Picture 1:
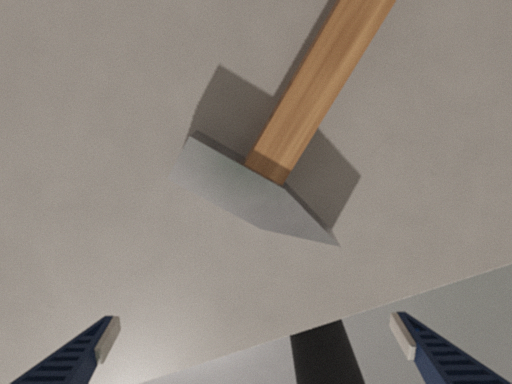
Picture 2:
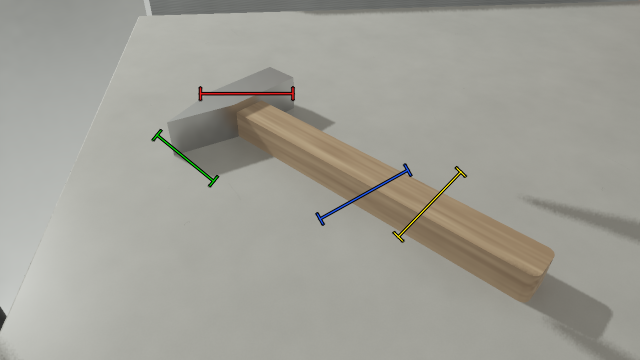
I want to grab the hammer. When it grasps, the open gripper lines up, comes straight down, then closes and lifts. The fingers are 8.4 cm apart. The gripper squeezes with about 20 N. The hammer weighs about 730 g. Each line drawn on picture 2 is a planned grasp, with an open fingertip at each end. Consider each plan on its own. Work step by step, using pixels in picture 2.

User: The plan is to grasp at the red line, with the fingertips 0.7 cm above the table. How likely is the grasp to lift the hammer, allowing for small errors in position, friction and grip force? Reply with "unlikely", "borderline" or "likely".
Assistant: Open fingertips: [200, 93] and [292, 93]
Way in: clear.
The fingers overlap it by 2.3 cm from their tips.
They meet a corner or a slope.
That's too steep for friction to hold.
Answer: unlikely

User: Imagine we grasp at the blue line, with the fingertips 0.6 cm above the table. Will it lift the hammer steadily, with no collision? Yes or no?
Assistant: Open fingertips: [320, 218] and [407, 170]
Way in: clear.
The fingers overlap it by 1.7 cm from their tips.
Width at the pads: 2.7 cm
Once gripped, the pads press on it about 5° from head-on.
Weight: about 730 g
Center of mass: [254, 113], 12.4 cm horizontally from the middle of where it's gripped
That's more twist than the pads can resist.
Answer: No
